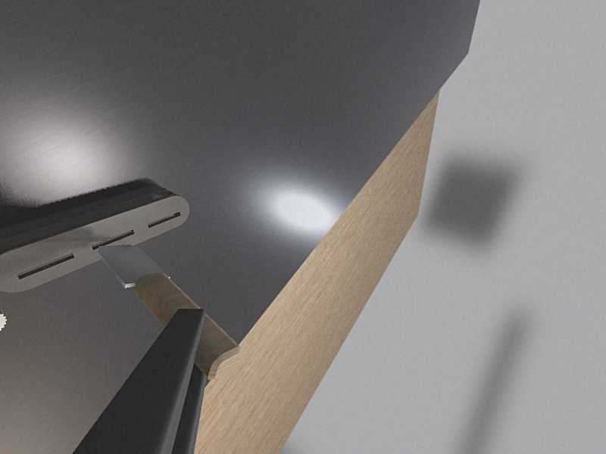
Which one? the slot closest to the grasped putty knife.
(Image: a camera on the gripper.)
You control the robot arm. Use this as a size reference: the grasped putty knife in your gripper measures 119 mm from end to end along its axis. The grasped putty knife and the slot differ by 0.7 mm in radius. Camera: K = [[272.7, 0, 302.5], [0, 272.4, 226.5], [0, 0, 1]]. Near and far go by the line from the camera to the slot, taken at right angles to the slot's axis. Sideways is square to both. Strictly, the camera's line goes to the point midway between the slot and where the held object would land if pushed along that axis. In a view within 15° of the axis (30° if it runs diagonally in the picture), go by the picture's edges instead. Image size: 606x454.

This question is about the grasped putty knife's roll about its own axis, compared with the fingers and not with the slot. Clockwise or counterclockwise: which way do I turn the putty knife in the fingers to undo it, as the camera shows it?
counterclockwise

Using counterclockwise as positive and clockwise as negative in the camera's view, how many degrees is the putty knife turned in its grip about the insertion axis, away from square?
-24°

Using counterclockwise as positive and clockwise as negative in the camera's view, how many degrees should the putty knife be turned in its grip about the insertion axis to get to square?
+24°

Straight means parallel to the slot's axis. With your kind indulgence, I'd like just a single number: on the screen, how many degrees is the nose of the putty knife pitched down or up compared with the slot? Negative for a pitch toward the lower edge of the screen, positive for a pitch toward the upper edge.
+4°

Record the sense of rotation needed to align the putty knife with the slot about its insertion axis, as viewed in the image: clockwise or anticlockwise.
anticlockwise

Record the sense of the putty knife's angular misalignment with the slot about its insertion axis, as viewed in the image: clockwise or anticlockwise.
clockwise

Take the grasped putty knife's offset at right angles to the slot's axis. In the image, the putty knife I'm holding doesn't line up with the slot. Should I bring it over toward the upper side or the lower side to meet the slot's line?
upper

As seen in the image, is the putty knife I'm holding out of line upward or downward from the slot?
downward
